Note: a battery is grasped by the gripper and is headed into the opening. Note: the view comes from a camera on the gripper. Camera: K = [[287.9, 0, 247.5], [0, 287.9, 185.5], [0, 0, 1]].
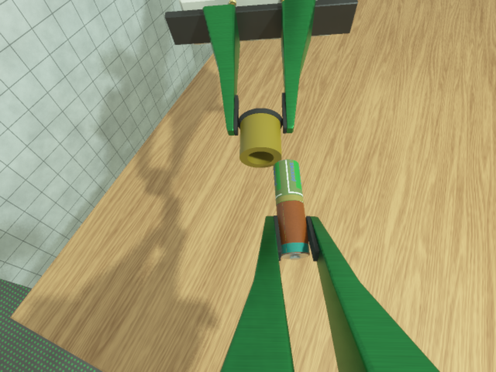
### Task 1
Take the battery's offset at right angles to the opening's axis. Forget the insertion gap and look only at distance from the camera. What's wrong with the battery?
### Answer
Too far from the camera.

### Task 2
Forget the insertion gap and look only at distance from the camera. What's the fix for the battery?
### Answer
Move it toward the camera.

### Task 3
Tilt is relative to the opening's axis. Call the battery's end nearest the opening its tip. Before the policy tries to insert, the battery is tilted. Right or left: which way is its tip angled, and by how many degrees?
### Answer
Left, 2 degrees

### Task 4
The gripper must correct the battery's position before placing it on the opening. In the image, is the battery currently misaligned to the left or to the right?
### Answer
To the right

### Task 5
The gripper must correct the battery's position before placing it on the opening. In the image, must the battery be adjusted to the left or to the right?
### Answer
To the left

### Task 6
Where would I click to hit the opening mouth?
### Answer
[260, 158]

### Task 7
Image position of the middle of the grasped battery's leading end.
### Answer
[286, 165]

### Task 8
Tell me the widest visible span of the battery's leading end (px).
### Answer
26 px

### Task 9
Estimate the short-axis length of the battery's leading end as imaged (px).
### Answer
13 px

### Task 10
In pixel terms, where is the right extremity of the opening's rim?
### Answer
[273, 157]

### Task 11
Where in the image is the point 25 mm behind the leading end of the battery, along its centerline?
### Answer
[290, 207]

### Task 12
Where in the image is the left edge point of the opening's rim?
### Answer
[247, 158]

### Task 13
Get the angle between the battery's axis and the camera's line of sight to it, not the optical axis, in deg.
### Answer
60°

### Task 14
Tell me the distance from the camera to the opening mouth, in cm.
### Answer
16.1 cm

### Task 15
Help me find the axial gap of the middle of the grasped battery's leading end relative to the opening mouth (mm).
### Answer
4 mm

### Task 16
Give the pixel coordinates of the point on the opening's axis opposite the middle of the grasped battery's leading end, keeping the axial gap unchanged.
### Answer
[260, 164]

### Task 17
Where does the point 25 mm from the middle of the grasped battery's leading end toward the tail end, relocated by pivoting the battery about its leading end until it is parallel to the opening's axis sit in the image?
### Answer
[288, 208]

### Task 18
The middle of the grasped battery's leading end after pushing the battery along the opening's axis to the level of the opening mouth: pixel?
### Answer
[285, 159]

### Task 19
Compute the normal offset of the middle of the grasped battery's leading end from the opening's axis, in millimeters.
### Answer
14 mm
